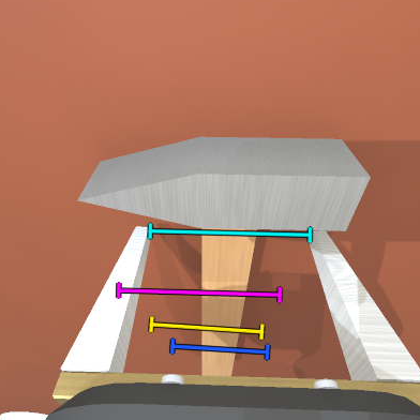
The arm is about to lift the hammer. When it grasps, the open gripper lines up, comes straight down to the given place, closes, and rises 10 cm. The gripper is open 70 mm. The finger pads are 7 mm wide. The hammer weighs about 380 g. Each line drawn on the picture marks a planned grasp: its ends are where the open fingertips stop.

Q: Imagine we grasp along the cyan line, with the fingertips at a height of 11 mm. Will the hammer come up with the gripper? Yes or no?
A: Yes
